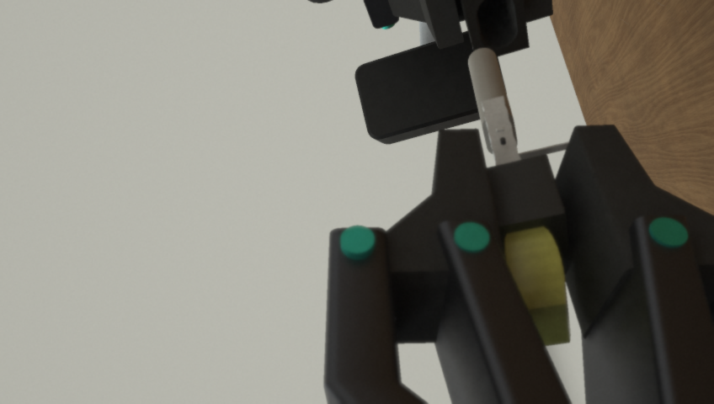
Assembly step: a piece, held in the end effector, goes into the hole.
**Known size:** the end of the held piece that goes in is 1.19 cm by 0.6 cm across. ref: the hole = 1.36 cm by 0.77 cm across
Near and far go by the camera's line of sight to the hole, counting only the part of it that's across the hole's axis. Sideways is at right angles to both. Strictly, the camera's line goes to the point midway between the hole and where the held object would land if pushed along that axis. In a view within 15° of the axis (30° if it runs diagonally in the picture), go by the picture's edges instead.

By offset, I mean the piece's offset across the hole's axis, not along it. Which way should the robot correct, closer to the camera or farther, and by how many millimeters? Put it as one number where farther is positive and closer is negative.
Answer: -3.1 mm
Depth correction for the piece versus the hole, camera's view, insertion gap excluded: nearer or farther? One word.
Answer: nearer
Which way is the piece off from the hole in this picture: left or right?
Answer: left
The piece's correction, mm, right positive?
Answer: 5.6 mm
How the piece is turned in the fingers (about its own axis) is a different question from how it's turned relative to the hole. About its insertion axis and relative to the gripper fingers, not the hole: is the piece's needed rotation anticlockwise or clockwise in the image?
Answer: clockwise
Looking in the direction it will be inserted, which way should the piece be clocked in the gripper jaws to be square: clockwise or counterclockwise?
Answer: Clockwise
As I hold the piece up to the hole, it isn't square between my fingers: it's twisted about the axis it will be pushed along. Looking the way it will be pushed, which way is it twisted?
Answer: Counterclockwise
